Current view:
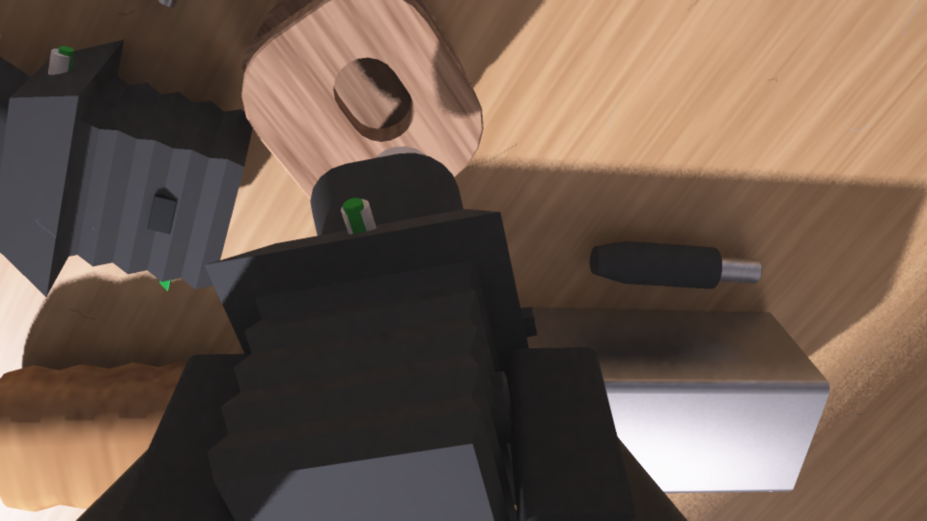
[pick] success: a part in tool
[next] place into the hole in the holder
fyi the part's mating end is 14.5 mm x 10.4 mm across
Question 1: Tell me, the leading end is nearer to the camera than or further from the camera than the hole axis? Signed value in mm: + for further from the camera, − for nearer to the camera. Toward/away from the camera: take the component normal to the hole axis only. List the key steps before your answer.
Leading end at (406, 185), hole at (374, 100)
Gap along the axis ≈ 12.1 mm
Pushed straight in, it lands at (400, 156)
Its miss has a component of 59.2 px further from the camera
Scale that way ≈ 5.75 px/mm
Offset = 59.2 / 5.75 = 10.3 mm
=> +10.3
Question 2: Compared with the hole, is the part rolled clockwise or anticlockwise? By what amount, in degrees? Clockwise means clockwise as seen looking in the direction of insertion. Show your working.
Across its leading end, its midline runs from (375, 191) to (437, 179)
Matched to the hole, that would run from (380, 200) to (432, 170)
So it's rolled about 20° clockwise
=> clockwise, 20°
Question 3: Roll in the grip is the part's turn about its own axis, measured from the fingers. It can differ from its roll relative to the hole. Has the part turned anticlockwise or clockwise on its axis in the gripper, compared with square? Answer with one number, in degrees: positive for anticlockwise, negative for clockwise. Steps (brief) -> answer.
Across its leading end, its midline runs from (375, 191) to (437, 179)
Square in the fingers, that would run from (374, 186) to (437, 184)
So it's rolled about 11° anticlockwise
=> +11
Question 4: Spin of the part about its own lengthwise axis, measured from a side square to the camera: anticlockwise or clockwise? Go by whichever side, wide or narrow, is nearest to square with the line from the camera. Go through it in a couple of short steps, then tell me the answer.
Across its leading end, its midline runs from (375, 191) to (437, 179)
Square to the camera, that would run from (374, 182) to (437, 188)
So it's rolled about 18° anticlockwise
=> anticlockwise
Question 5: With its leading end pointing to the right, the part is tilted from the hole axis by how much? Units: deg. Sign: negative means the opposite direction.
+8
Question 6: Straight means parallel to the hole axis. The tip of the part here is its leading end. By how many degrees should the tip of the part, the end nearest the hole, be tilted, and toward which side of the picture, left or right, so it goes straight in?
8° to the left
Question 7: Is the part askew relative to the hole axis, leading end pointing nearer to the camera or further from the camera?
nearer
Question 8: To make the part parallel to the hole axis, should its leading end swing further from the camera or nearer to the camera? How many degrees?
further, 5°
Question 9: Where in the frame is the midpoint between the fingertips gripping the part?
(394, 382)
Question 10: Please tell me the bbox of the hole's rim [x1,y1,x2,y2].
[333, 58, 414, 141]
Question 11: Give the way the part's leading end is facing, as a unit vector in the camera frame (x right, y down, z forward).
[-0.01, -0.56, 0.83]
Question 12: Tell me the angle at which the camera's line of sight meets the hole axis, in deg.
18°
